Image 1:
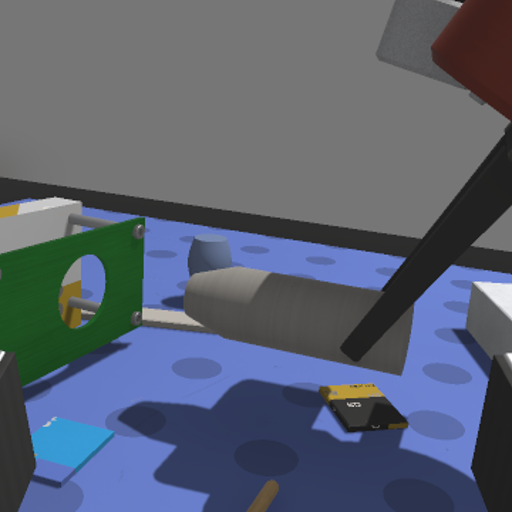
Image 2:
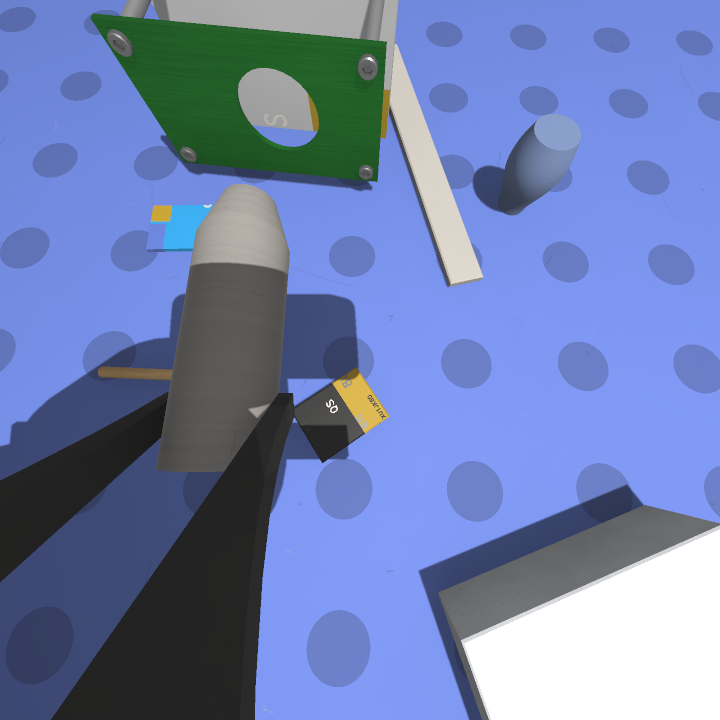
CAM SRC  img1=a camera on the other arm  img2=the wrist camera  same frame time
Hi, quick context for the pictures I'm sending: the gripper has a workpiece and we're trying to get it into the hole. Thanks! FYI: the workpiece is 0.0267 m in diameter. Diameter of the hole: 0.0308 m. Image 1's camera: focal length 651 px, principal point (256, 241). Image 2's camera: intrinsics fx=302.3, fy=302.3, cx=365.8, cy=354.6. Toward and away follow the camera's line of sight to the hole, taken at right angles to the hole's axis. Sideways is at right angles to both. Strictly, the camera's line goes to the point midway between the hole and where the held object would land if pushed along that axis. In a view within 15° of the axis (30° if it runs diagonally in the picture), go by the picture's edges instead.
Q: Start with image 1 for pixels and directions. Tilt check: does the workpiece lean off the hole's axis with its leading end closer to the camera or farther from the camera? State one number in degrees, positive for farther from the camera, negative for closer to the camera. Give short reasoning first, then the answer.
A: If it were straight, the workpiece would be seen about 61° from end-on
It's seen about 67° from end-on
Its back end leans 67 - 61 = 6° farther from the camera, so its leading end points closer to the camera
=> -6
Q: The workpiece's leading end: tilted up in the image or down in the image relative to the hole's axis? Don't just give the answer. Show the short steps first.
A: Leading end at (193, 294)
50 mm back along its center line: (323, 320)
If it were straight, that would be at (318, 324)
The difference has a component of 5.5 px up in the image
At about 2.92 px/mm, that's 5.5 / 2.92 = 1.9 mm
Its back end leans asin(1.9 / 50) = 2° that way, so its leading end points down in the image
=> down
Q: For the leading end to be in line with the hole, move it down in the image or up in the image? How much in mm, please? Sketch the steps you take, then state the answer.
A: Leading end at (193, 294), hole at (85, 291)
Gap along the axis ≈ 49.0 mm
Pushed straight in, it lands at (88, 270)
Its miss has a component of 21.6 px up in the image
Scale that way ≈ 2.5 px/mm
Offset = 21.6 / 2.5 = 8.6 mm
=> down, 8.6 mm
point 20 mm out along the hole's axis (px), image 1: (125, 302)
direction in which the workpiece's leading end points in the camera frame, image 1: [-0.94, -0.15, 0.32]
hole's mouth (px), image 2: (279, 114)
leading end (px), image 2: (250, 203)
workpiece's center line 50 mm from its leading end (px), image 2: (232, 355)
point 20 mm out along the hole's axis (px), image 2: (269, 155)
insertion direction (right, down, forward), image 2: [0.11, -0.96, 0.25]
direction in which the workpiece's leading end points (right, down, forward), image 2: [0.00, -0.97, 0.25]
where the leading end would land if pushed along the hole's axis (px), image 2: (277, 90)
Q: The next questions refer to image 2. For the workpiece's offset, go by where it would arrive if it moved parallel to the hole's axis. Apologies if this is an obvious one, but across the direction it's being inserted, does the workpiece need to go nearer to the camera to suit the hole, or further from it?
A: further
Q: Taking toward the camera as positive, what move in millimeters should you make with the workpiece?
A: -8.5 mm
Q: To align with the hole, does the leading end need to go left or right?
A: right
